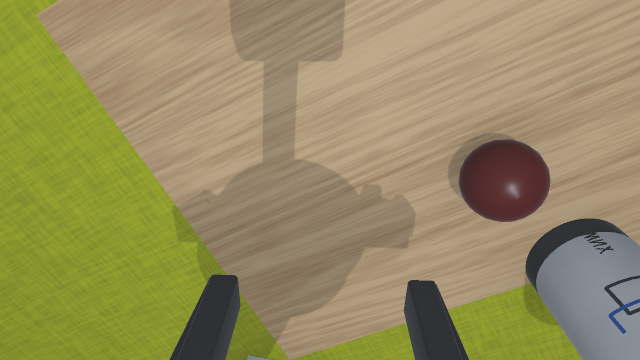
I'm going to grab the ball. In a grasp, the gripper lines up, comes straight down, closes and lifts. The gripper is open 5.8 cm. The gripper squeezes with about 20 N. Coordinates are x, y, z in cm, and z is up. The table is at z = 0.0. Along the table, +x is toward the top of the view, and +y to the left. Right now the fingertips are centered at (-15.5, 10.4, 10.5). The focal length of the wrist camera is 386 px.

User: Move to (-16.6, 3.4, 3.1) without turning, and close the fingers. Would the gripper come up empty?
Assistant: Yes.

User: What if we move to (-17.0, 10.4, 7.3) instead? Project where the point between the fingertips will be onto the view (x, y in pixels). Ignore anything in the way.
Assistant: (324, 267)

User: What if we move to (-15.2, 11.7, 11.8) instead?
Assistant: (281, 313)

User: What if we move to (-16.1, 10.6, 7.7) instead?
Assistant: (320, 256)
